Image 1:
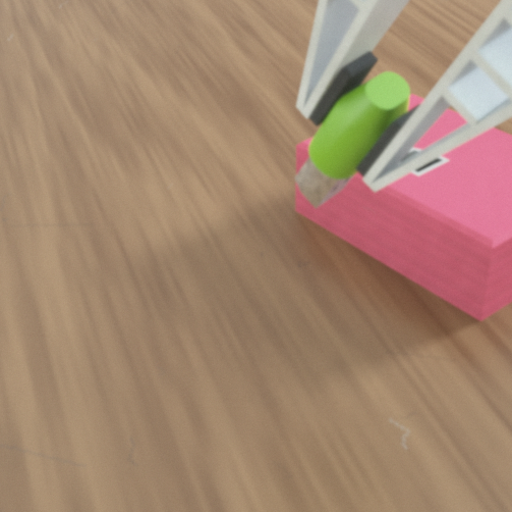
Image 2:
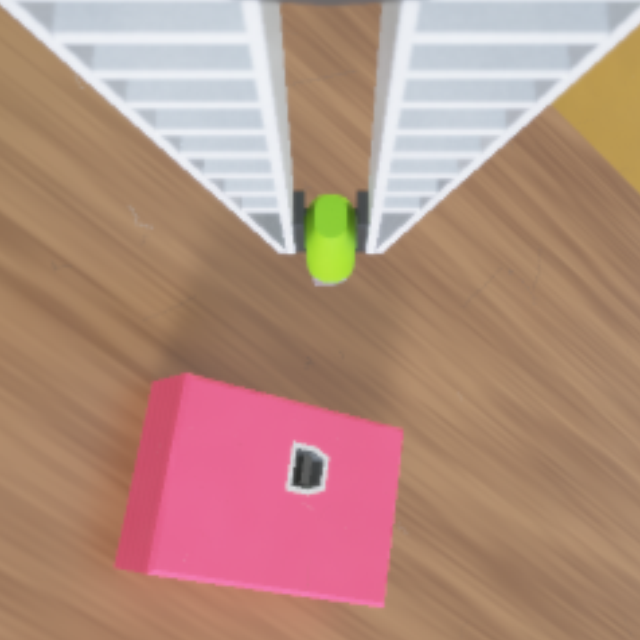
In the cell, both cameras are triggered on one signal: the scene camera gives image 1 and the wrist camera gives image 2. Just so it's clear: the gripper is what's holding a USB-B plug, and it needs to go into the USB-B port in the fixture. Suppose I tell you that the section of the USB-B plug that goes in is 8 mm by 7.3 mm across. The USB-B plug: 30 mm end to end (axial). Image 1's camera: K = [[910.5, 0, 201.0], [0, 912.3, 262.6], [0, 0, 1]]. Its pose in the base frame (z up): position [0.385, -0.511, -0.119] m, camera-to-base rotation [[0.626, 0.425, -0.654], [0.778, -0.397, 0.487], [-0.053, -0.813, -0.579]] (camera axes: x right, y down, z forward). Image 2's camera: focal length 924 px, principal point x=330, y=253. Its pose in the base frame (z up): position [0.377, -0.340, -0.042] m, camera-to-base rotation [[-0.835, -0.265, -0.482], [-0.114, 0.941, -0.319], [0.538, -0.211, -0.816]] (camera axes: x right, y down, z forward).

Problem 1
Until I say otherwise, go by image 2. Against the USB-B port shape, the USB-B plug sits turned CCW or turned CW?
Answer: CCW
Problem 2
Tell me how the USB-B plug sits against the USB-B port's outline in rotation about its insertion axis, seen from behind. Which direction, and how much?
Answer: Counterclockwise, 8 degrees
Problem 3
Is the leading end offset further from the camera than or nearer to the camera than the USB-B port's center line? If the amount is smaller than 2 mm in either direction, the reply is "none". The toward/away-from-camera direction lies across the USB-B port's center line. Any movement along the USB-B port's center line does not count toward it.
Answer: Further
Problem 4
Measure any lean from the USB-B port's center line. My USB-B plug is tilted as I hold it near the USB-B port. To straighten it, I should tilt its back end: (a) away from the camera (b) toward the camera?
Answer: a
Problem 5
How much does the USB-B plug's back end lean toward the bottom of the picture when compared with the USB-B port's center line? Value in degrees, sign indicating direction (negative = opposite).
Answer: -13
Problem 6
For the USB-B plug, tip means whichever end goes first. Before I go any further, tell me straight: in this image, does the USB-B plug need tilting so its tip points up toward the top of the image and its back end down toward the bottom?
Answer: Yes
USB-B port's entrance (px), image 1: x=417, y=160
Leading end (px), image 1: x=316, y=185
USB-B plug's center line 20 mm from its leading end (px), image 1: x=360, y=126
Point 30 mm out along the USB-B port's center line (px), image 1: x=429, y=35
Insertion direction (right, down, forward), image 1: [0.05, 0.81, 0.58]
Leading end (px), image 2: x=330, y=268
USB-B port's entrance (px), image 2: x=308, y=469
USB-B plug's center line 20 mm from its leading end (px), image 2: x=330, y=236
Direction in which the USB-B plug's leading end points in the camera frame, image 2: [0.00, 0.34, 0.94]
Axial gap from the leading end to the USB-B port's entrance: 14 mm
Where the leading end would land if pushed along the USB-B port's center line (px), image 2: x=297, y=280
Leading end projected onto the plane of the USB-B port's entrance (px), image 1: x=314, y=247
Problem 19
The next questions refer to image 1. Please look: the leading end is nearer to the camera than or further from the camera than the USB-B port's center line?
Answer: Nearer
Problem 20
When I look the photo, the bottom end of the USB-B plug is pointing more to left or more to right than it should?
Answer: left
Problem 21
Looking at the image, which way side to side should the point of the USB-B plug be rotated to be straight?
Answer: Right
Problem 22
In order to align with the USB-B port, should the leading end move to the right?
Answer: Yes
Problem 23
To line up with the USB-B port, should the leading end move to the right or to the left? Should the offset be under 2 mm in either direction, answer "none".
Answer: Right
